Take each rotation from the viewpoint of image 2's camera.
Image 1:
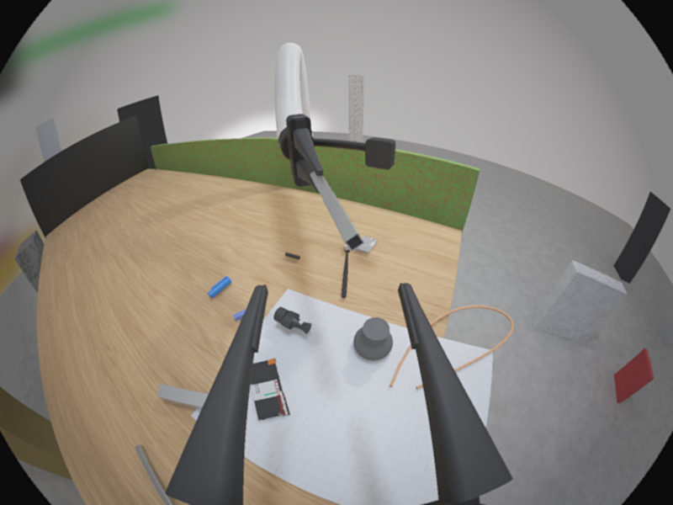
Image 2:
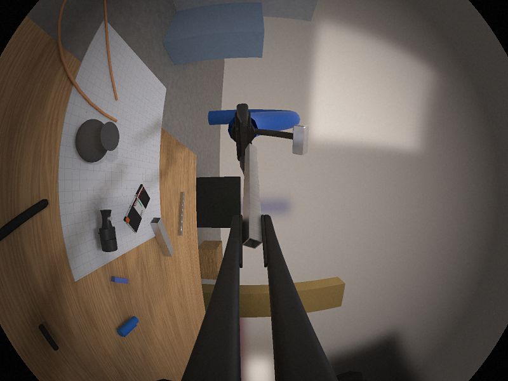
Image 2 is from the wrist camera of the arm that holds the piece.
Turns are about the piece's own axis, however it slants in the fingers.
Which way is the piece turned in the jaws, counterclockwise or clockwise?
Clockwise
